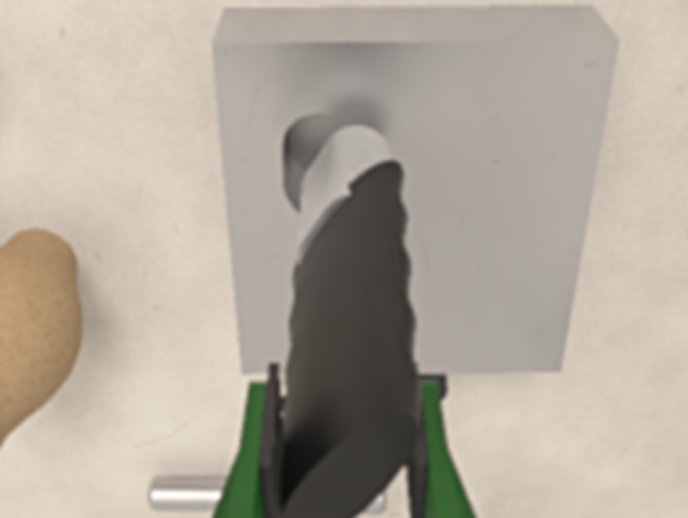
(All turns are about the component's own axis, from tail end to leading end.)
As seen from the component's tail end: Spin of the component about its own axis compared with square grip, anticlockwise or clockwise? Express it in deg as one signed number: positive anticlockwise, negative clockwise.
-32
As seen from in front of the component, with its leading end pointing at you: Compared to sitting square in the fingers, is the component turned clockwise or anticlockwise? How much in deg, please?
Anticlockwise, 32°
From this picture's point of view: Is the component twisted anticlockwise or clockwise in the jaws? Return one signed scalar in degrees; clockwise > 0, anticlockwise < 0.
32
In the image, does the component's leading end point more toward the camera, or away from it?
Away
